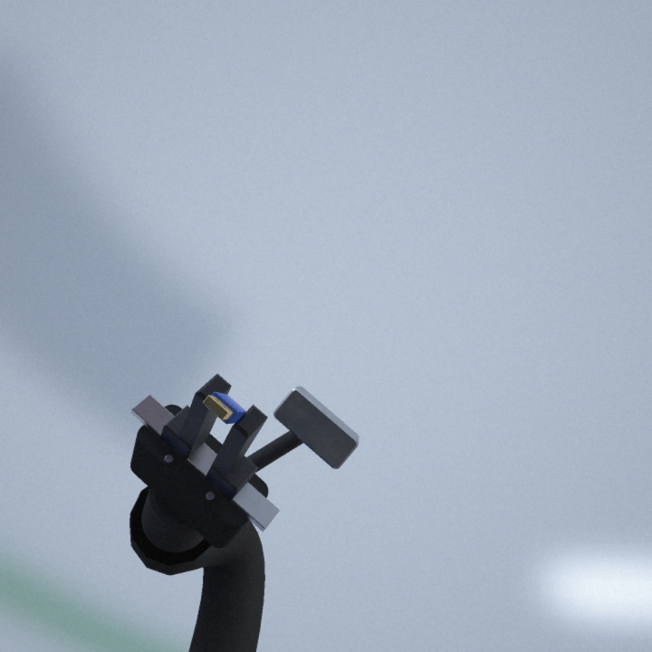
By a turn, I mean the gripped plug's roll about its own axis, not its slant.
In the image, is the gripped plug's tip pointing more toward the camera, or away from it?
toward
